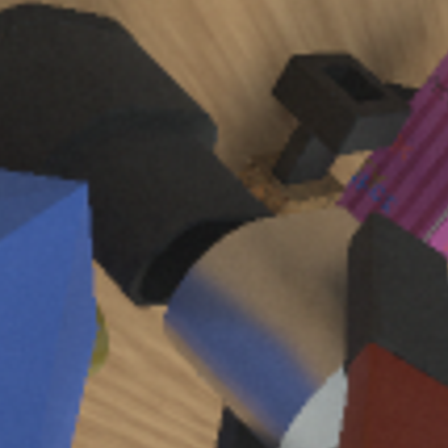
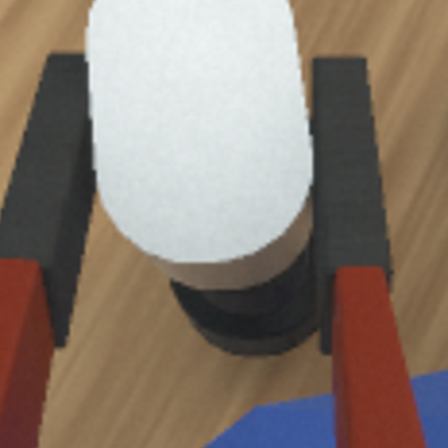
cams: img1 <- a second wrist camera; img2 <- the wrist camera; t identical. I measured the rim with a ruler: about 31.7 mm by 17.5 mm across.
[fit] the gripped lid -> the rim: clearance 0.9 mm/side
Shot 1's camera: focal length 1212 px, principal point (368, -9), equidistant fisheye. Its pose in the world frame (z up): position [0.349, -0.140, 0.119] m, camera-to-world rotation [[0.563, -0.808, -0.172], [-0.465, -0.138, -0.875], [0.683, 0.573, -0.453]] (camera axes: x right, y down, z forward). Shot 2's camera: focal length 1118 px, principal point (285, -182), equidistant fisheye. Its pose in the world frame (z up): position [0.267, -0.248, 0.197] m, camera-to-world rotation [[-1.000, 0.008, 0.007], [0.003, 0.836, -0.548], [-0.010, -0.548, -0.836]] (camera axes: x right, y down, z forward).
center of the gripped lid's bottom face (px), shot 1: (261, 274)
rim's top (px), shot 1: (208, 260)
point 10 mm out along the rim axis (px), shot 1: (252, 306)
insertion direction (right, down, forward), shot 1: [-0.68, -0.57, 0.45]
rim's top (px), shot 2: (244, 181)
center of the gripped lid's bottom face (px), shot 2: (216, 149)
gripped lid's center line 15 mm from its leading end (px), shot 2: (204, 118)
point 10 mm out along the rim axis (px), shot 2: (241, 162)
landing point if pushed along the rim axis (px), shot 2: (220, 163)
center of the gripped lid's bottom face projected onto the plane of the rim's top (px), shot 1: (231, 242)
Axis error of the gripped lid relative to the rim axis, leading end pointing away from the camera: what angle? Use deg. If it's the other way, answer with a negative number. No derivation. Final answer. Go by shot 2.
2
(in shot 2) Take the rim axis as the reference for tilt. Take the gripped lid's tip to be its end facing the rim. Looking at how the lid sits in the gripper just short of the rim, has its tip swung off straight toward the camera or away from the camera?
Its tip has swung 2° away from the camera.
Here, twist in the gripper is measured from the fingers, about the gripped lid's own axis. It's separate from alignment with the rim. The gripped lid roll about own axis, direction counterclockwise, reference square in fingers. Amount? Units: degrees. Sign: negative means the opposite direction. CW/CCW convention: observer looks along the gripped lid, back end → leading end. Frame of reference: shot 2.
7
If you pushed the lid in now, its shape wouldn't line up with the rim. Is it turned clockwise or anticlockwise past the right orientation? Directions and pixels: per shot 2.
It's turned anticlockwise past it.
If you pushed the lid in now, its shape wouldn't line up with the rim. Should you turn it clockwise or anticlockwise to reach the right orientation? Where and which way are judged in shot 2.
Turn it clockwise.
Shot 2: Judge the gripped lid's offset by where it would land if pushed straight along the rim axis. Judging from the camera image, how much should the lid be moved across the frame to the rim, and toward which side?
3 mm toward the right
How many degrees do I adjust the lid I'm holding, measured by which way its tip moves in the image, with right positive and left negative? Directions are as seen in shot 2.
-2°
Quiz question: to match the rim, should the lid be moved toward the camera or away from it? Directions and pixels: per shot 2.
Toward it
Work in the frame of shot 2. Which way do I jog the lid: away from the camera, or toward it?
toward
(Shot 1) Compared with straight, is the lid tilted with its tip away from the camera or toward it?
It's tilted with its tip away from the camera.
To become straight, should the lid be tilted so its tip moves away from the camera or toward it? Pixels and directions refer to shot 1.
It should be tilted so its tip moves toward the camera.
